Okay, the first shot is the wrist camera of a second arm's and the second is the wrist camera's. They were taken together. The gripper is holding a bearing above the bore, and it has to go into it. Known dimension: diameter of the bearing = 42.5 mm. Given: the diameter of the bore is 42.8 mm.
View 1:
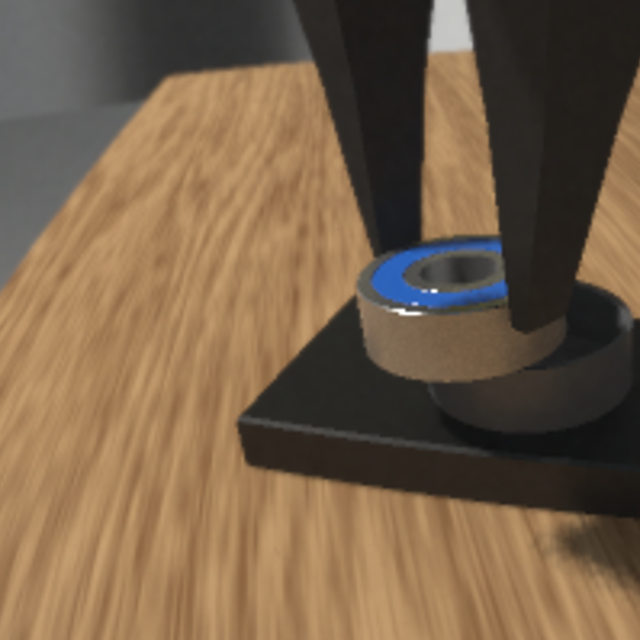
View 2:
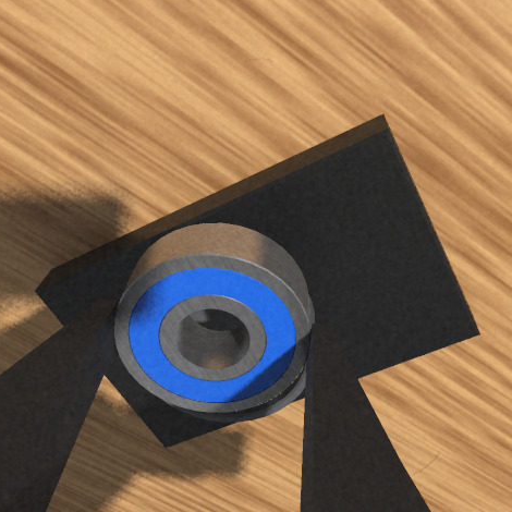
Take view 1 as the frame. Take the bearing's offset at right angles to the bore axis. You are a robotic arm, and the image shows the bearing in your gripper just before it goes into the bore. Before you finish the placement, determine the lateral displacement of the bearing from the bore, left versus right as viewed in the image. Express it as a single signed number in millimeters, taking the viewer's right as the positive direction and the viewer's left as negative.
-14 mm

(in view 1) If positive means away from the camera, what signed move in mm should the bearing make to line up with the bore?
+13 mm

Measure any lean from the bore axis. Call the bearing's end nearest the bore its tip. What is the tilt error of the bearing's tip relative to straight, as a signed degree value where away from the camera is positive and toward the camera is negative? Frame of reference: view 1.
-1.5°

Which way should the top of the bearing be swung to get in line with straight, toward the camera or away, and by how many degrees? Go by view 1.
Toward the camera, 1.5°

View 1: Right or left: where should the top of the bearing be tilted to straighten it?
right

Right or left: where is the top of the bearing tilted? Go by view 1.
left

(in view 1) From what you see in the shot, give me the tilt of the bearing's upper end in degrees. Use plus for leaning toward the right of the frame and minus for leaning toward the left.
-2.1°
